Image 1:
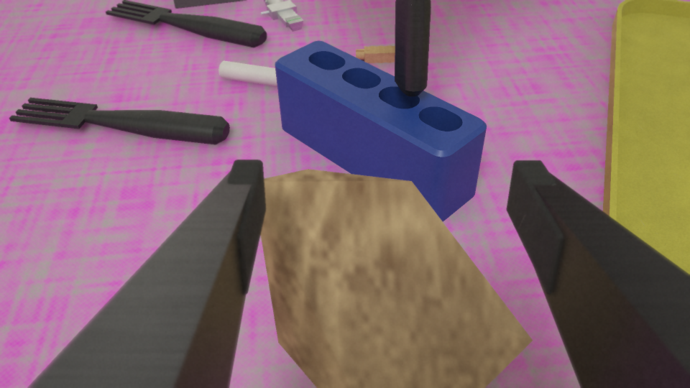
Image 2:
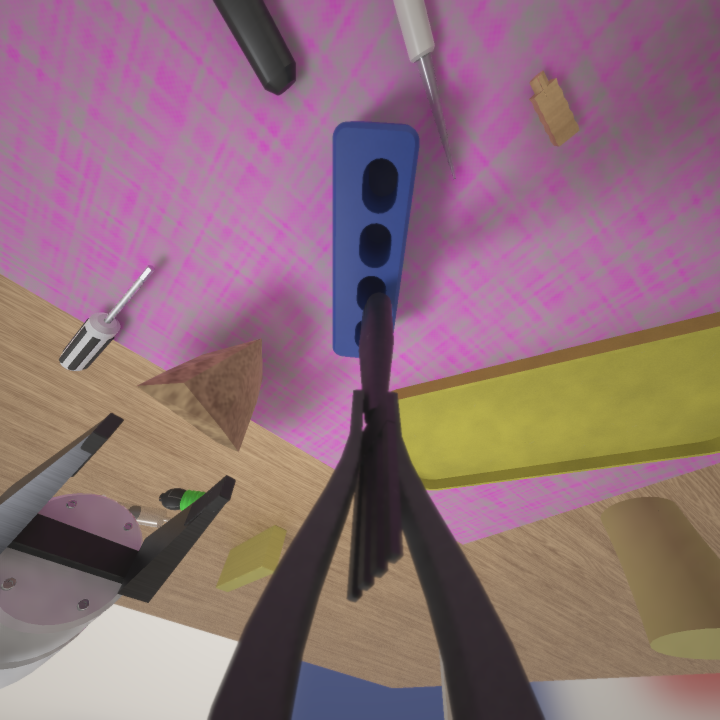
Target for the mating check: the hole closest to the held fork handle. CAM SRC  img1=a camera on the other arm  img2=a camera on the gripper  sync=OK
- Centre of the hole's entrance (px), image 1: (399, 97)
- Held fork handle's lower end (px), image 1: (410, 91)
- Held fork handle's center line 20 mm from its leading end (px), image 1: (411, 45)
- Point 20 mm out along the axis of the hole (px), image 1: (401, 54)
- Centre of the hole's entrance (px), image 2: (371, 295)
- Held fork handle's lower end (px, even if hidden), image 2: (376, 305)
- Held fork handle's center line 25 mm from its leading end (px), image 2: (376, 331)
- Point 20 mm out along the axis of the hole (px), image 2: (367, 316)
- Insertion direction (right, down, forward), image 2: [0.10, -0.60, 0.79]
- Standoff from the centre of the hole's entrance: 3 mm
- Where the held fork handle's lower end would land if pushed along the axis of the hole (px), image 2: (377, 302)
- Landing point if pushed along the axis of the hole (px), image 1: (410, 97)
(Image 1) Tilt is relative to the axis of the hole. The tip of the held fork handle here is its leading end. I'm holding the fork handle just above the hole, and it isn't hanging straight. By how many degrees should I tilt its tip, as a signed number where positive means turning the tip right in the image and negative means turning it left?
-2°
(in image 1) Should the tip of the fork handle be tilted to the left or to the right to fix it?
The tip should be tilted to the left.
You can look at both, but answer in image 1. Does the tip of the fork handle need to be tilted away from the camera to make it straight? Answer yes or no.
yes
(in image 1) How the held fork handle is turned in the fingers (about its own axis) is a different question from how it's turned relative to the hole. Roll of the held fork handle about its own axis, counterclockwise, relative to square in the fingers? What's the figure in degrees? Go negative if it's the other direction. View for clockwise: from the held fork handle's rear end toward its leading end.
-19
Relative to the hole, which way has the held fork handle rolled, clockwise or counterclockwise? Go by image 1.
Clockwise
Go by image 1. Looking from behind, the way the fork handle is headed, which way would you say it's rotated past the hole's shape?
Clockwise.
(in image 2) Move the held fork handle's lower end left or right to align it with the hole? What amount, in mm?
3 mm left
